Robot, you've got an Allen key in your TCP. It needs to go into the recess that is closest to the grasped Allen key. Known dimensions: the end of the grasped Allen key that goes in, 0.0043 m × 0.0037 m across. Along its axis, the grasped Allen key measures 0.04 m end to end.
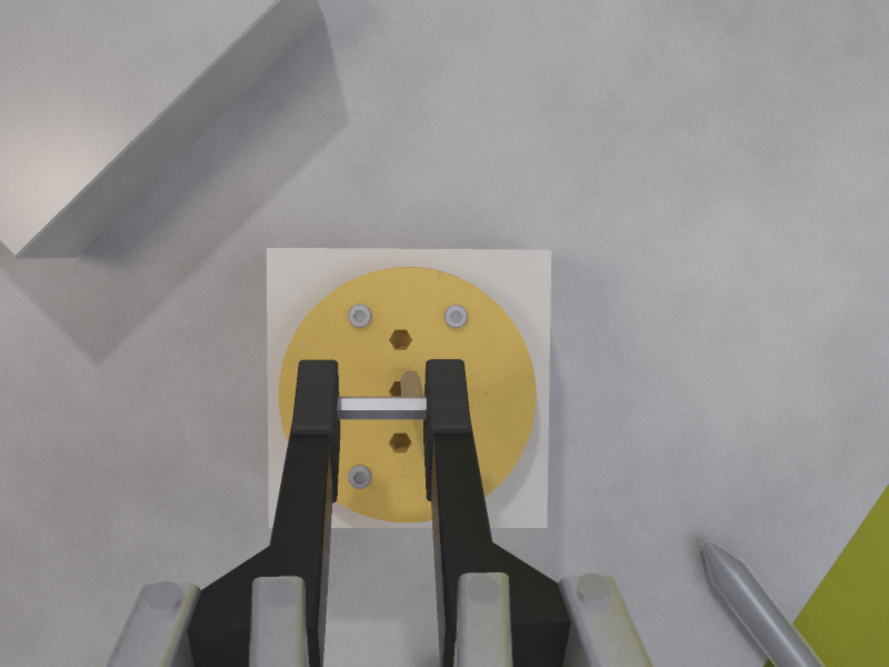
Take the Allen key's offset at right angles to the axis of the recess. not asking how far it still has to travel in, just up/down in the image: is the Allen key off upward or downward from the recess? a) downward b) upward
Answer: b
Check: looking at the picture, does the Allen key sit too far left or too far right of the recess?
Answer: Too far right
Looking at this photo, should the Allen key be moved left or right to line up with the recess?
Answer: It should be moved left.
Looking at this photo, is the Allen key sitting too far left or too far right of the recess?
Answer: It's sitting too far right.
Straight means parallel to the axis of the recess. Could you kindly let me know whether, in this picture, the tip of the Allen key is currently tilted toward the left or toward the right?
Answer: The tip is tilted toward the left.
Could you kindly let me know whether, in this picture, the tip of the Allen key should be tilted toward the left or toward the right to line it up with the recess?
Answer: The tip should be tilted toward the right.
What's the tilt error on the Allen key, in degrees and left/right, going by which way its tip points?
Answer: 2° left
